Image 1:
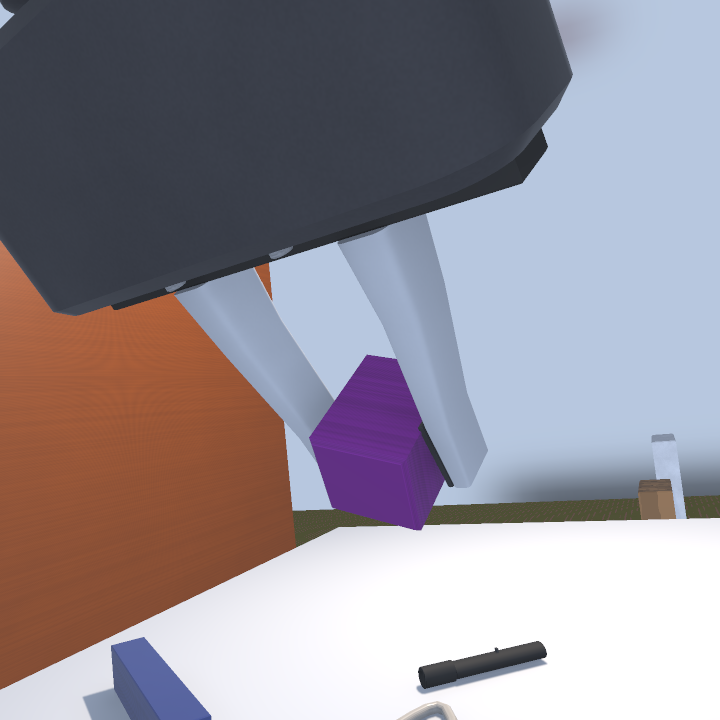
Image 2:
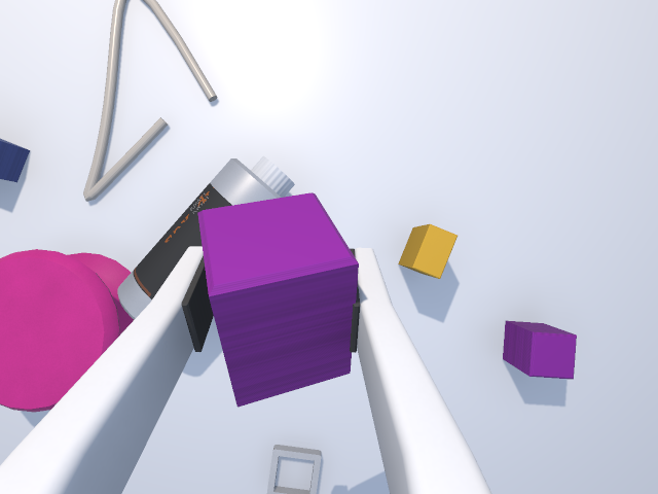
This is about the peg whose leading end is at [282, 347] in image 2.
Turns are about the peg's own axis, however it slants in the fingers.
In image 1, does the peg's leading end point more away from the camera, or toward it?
Toward
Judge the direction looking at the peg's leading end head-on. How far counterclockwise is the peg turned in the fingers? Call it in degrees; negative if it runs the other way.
-19
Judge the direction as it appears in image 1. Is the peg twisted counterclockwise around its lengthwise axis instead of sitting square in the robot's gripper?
No
